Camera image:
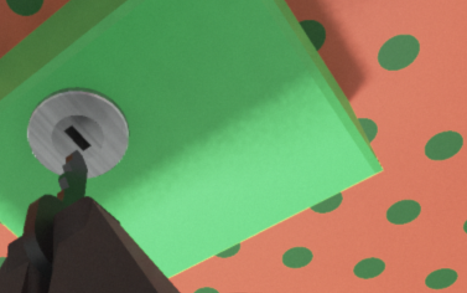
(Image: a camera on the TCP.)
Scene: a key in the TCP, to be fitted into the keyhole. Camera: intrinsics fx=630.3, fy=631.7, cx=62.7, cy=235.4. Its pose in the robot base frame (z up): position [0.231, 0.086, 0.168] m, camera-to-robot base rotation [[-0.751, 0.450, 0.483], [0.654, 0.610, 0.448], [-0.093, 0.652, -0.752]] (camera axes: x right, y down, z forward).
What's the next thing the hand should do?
It's lined up and straight, so push it straight in.
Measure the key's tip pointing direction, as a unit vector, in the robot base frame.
[-0.01, -0.01, -1.00]
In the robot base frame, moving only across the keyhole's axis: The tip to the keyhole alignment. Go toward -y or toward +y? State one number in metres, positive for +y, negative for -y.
0.0000
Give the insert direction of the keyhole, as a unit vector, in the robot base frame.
[0.00, 0.00, -1.00]
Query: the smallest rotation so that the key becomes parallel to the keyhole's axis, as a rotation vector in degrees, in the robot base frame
[0, 0, 0]
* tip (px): [76, 154]
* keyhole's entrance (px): [77, 138]
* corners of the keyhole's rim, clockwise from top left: [63, 130], [72, 124], [91, 145], [83, 151]
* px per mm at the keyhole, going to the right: 4.1
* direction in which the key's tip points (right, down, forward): [0.10, -0.66, 0.75]
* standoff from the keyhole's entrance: 0.0074 m
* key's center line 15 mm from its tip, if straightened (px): [70, 193]
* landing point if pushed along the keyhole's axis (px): [78, 137]
